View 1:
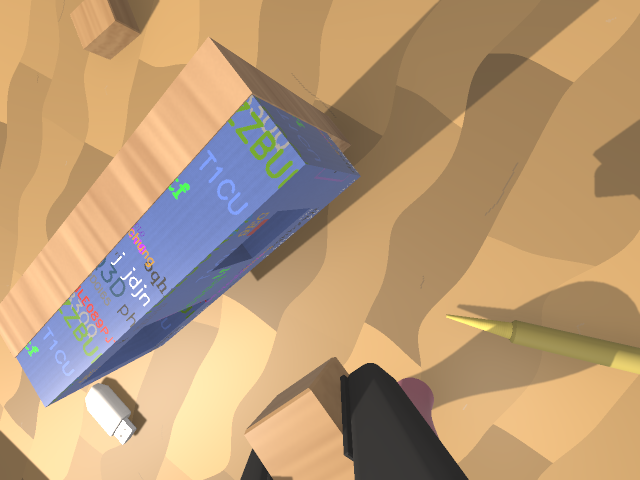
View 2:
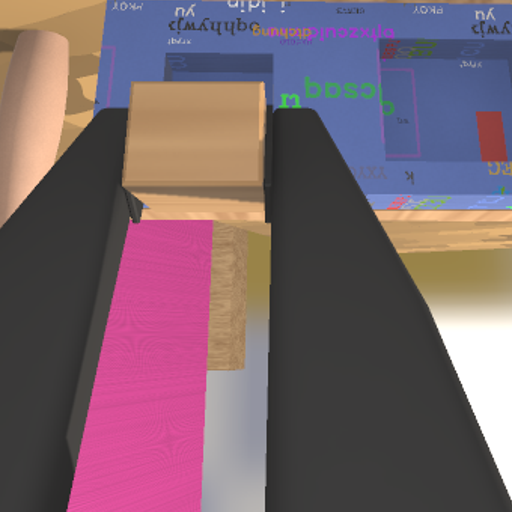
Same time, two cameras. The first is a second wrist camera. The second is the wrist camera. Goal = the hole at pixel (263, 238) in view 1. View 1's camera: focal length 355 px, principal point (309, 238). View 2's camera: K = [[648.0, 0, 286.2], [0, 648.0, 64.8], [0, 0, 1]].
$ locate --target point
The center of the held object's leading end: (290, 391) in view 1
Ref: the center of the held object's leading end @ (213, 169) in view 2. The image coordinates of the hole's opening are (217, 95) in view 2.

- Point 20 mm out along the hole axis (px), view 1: (303, 294)
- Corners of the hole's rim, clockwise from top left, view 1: (210, 271), (277, 211), (310, 208), (252, 258)
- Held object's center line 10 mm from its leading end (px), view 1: (319, 432)
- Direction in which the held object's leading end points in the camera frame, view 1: [-0.60, -0.78, 0.16]
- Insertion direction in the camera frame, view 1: [-0.59, -0.79, 0.13]
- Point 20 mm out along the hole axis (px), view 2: (211, 64)
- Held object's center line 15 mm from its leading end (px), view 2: (203, 148)
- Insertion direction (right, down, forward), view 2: [-0.03, 0.38, 0.92]
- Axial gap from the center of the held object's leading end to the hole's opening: 35.3 mm
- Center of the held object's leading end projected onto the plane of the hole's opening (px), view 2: (225, 205)
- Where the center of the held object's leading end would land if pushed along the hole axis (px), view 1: (198, 258)

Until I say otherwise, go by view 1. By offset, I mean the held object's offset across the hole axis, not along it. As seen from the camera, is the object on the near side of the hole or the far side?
near

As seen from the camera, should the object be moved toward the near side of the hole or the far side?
far

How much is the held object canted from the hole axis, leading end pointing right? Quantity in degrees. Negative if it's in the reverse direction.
-1

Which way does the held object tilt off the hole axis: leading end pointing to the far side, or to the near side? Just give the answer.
Far side

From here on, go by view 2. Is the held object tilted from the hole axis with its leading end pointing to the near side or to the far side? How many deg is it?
1° to the far side
